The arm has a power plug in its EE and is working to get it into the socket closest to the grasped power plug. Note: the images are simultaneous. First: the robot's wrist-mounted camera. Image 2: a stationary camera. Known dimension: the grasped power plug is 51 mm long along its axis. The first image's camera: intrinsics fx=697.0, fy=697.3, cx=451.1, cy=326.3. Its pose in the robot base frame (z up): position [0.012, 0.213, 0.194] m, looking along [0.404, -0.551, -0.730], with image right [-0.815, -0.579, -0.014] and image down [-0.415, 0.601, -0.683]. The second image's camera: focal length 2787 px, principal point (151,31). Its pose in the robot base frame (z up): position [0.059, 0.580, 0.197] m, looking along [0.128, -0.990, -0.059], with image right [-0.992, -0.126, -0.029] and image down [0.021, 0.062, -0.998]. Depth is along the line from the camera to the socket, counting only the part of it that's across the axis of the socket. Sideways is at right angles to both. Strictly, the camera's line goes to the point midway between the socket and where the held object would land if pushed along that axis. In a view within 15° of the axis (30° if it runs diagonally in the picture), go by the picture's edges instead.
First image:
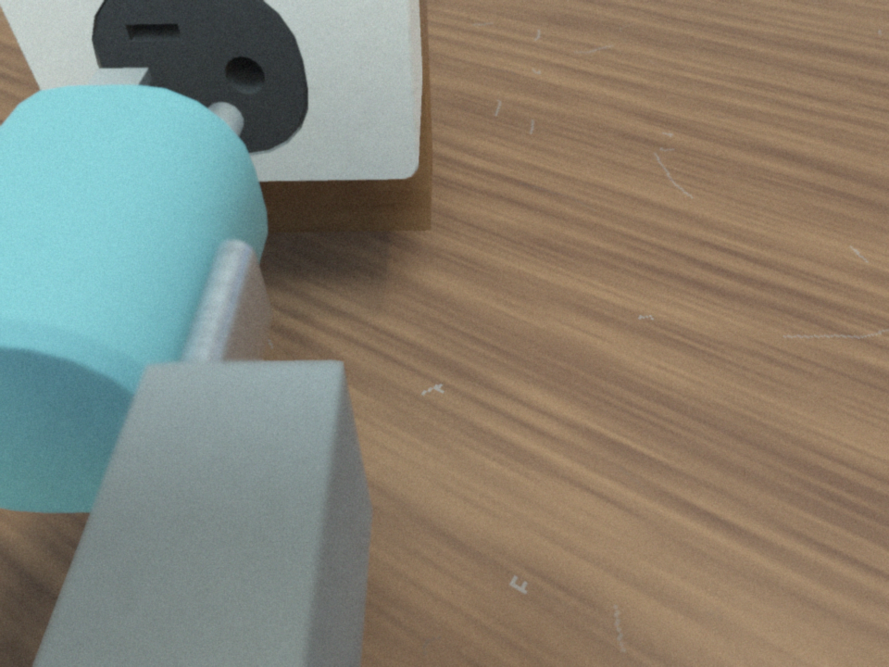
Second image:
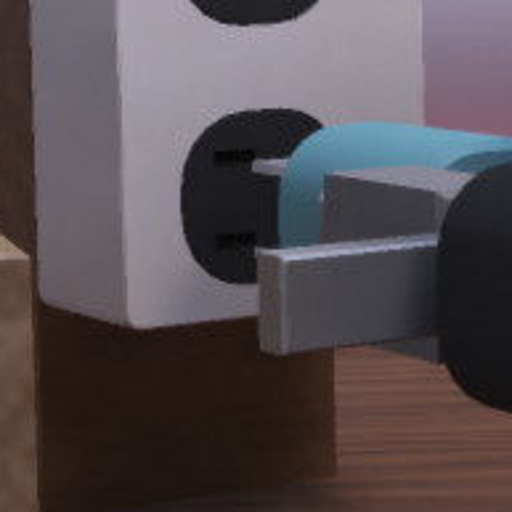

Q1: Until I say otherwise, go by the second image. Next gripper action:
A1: It's lined up and straight, so slide it straight in.

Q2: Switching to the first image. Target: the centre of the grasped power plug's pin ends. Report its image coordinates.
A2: (181,117)

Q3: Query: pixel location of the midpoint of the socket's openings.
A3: (204,76)

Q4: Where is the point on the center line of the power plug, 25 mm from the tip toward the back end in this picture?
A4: (121,239)

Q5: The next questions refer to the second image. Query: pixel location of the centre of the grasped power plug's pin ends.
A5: (299,204)

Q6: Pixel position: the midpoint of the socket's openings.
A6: (263,196)

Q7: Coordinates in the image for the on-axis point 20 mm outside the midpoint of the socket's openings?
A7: (333,208)

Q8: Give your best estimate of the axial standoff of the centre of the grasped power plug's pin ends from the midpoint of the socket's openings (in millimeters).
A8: 11

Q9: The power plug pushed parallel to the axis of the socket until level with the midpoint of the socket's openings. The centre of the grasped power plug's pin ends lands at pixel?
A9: (261,197)

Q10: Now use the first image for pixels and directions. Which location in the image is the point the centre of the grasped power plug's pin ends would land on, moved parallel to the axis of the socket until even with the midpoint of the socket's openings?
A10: (201,77)
